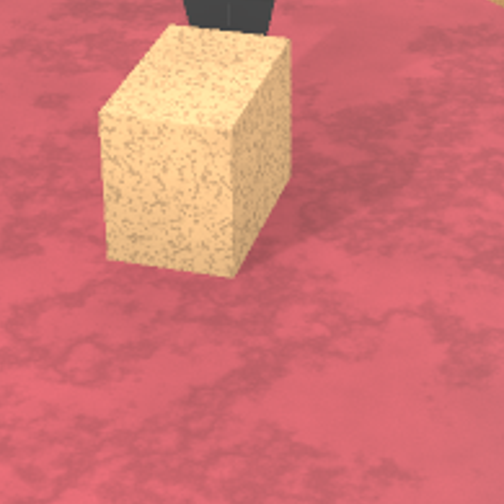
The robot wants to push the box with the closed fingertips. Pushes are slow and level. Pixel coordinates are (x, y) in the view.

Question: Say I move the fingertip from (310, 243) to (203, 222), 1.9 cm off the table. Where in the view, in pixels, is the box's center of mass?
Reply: (200, 146)

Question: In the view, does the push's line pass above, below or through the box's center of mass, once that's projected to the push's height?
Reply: Below it

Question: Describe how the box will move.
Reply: It slides, and turns clockwise by about 30° (seen from above).
